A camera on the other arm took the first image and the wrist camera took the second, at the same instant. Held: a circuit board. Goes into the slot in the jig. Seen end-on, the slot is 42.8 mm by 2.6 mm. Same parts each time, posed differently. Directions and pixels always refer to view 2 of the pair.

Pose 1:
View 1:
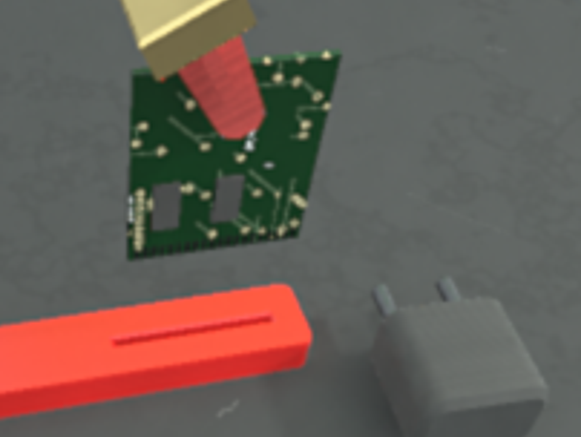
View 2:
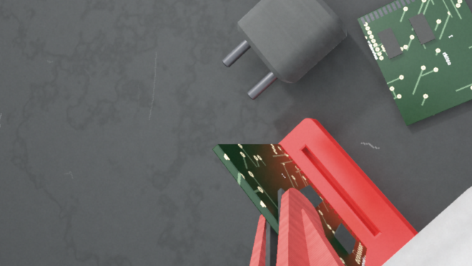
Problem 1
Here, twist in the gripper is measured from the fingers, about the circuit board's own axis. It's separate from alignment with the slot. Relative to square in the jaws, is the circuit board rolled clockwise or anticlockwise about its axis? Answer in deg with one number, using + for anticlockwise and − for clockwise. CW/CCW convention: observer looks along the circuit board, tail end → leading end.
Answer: 0
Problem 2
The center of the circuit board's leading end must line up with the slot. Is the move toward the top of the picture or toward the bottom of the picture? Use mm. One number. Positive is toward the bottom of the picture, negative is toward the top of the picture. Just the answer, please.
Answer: +2.7
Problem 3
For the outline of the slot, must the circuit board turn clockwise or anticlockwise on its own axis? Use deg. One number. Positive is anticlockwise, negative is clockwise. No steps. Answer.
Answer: 0
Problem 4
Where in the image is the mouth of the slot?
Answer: (338, 189)
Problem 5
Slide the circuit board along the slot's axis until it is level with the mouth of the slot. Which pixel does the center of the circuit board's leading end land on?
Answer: (335, 182)

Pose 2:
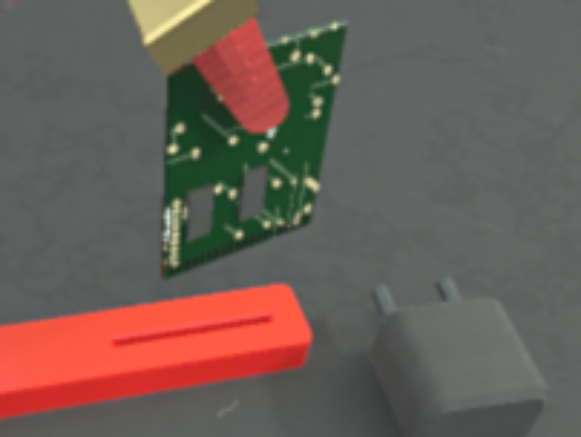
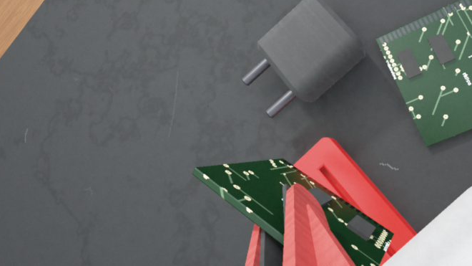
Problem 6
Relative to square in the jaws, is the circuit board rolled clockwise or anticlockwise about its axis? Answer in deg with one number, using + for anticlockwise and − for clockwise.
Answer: +18
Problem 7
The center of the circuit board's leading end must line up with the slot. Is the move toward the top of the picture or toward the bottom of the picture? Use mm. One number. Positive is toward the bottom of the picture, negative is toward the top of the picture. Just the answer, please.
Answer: +8.5
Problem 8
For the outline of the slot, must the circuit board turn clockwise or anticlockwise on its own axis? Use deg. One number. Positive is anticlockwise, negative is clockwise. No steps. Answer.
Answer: -18
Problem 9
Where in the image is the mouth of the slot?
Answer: (356, 211)
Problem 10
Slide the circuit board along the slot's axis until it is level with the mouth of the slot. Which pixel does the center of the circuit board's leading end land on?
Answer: (350, 187)

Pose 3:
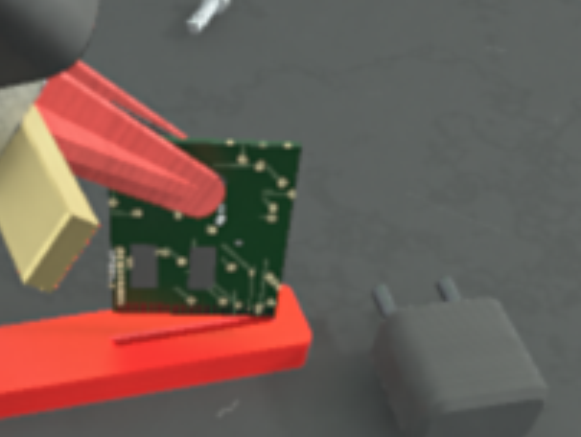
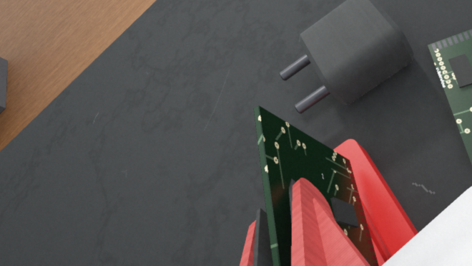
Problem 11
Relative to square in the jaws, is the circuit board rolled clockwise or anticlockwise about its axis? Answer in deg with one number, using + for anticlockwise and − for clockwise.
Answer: -22
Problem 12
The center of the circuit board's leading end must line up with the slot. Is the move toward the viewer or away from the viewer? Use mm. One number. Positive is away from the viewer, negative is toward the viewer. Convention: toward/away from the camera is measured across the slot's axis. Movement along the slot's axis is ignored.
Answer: +0.4
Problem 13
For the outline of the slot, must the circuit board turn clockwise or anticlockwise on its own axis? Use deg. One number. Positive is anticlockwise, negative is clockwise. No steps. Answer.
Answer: +15
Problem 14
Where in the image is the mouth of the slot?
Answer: (370, 228)
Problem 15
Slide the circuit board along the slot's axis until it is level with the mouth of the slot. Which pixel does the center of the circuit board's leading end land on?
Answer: (371, 229)
